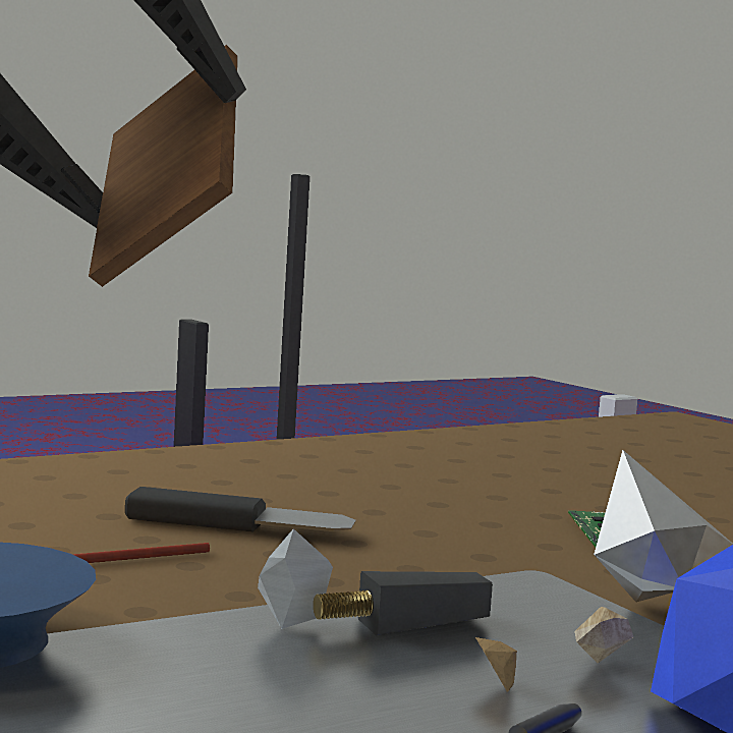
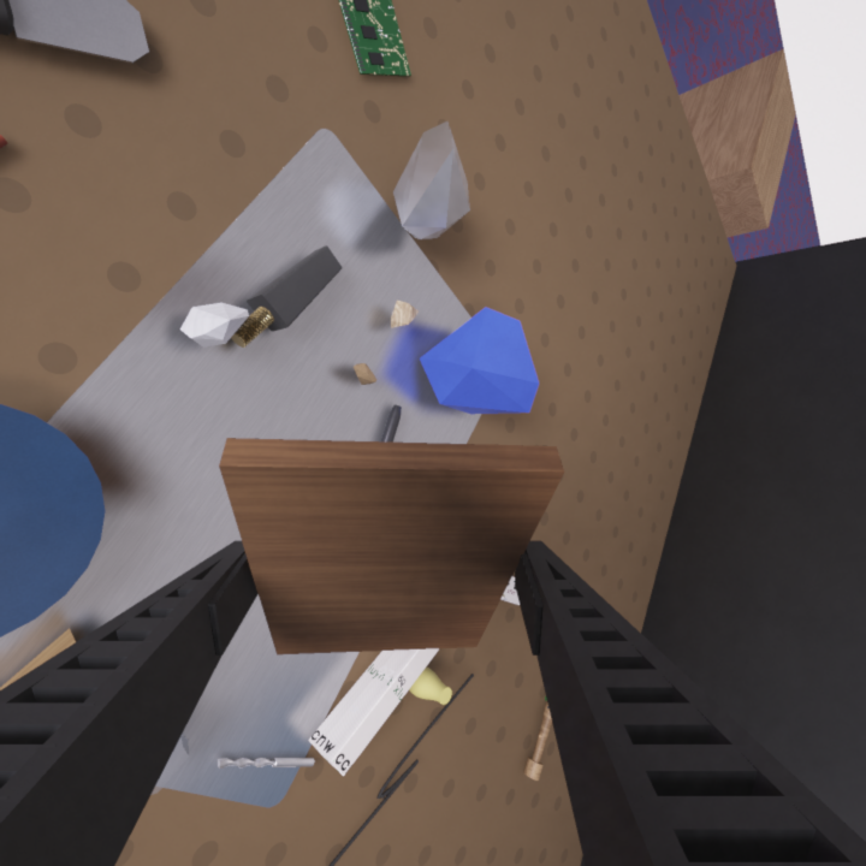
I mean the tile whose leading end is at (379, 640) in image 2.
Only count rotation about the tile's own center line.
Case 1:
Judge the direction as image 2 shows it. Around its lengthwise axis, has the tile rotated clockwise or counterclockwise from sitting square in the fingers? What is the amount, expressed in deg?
counterclockwise, 5°

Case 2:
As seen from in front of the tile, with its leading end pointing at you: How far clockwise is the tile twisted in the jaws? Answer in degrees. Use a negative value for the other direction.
5

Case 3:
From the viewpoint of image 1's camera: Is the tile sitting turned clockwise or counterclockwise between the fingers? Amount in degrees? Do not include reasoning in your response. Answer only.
clockwise, 5°
